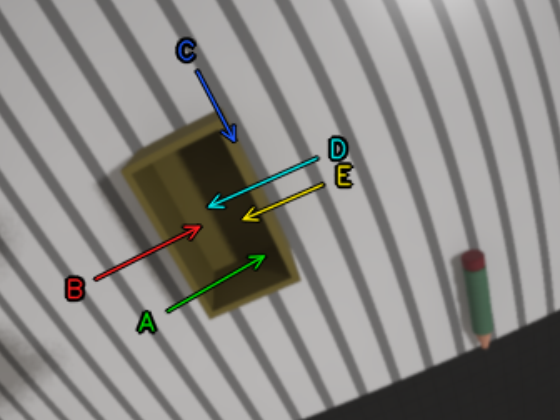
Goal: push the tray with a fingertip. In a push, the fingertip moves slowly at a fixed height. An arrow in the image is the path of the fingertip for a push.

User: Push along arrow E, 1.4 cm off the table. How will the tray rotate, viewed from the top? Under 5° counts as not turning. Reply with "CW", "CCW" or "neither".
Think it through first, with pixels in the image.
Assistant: The push goes from (322, 184) to (243, 219).
In the image, it goes mostly left.
The center of mass is at (215, 207). Projected to the push's height, it's at (216, 202).
The push's line passes below the center of mass.
Pushing left, below the center of mass, turns it clockwise.
Answer: CW
